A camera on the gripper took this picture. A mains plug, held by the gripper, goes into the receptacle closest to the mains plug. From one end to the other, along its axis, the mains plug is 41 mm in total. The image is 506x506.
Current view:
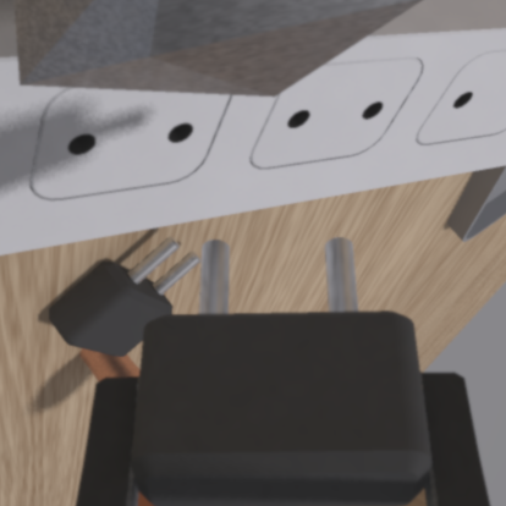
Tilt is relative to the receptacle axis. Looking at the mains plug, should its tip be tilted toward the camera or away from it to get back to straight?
toward

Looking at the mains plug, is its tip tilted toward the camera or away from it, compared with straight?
away

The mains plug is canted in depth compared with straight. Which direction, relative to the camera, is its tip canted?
Away from the camera

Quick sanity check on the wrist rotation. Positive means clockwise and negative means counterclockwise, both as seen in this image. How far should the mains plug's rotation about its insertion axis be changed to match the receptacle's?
21°

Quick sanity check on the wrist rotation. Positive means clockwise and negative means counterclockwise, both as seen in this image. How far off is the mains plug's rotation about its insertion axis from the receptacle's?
-21°

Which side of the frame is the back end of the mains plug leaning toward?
Left

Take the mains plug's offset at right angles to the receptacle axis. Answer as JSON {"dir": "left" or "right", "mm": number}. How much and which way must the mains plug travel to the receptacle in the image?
{"dir": "left", "mm": 12.3}

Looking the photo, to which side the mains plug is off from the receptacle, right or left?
Right

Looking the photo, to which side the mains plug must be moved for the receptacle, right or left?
Left

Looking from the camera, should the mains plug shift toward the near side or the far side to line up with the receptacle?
Far side
